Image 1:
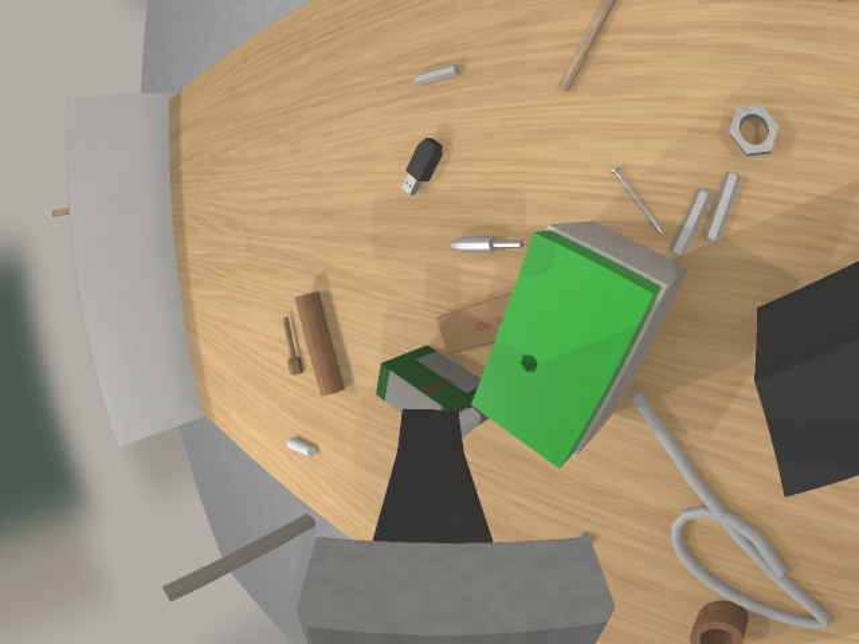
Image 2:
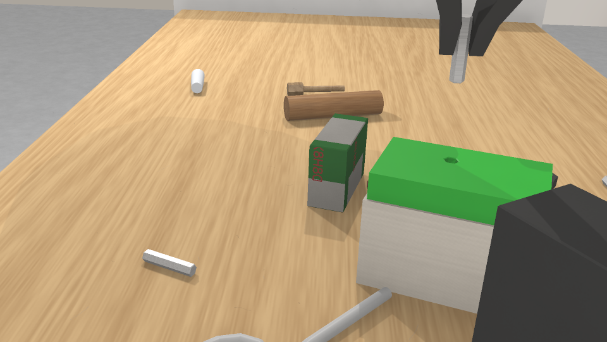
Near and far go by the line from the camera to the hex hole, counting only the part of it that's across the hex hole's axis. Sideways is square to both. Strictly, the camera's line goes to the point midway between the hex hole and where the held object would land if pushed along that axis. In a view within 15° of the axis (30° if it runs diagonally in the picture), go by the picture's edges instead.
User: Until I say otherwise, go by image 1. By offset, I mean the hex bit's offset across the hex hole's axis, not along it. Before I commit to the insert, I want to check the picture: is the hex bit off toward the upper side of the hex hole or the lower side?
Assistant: It's off toward the lower side in the picture.
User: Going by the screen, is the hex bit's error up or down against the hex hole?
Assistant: The error is down on the screen.
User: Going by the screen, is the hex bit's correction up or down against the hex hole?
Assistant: The correction is up on the screen.
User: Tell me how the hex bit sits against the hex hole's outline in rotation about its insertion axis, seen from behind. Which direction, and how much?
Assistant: Counterclockwise, 15 degrees
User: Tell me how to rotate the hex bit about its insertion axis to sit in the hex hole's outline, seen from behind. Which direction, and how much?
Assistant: Clockwise, 15 degrees
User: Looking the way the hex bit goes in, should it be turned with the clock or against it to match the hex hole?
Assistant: With it
